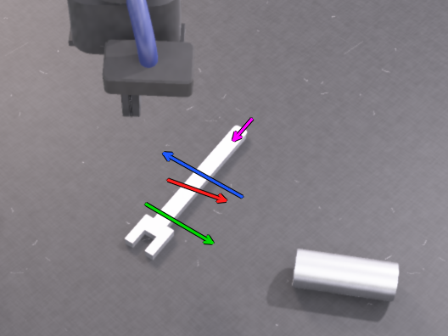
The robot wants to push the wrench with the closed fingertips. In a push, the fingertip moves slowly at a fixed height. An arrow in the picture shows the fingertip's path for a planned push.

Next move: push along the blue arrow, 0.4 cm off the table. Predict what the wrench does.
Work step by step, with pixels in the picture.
The push goes from [241, 196] to [164, 153].
In the picture, it goes mostly left.
The center of mass is at [187, 193].
The push's line passes above the center of mass.
Pushing left, above the center of mass, turns it counterclockwise.
Answer: It slides, and turns counterclockwise by about 40° (seen from above).
